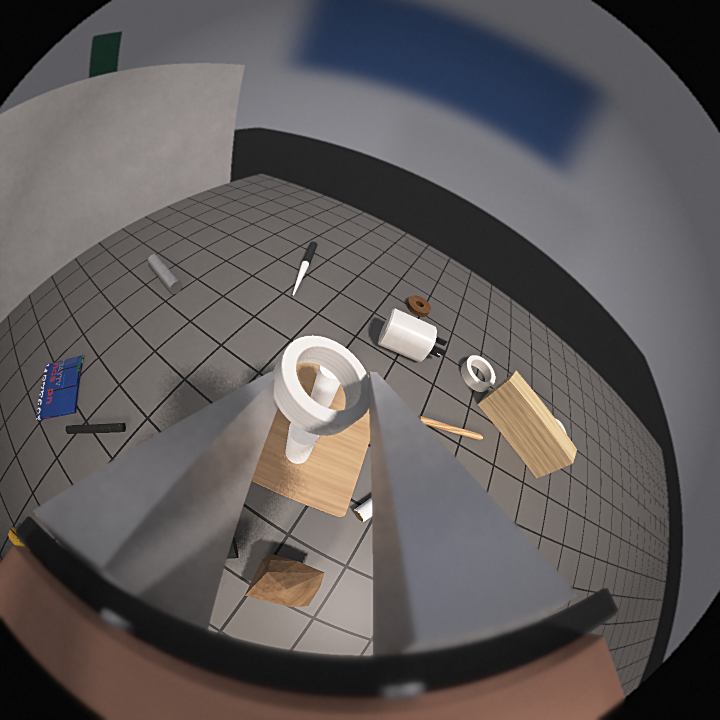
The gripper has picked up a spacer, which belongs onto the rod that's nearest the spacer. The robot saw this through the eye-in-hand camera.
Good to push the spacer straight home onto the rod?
Not yet. Tilt the spacer's back end 16° left and 9° towards the camera, pivoting on its leading end. Then push it straight on.
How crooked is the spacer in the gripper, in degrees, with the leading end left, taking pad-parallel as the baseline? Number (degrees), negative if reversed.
31
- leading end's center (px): (316, 391)
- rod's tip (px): (304, 430)
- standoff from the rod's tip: 41.0 mm
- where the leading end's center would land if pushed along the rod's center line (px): (304, 427)
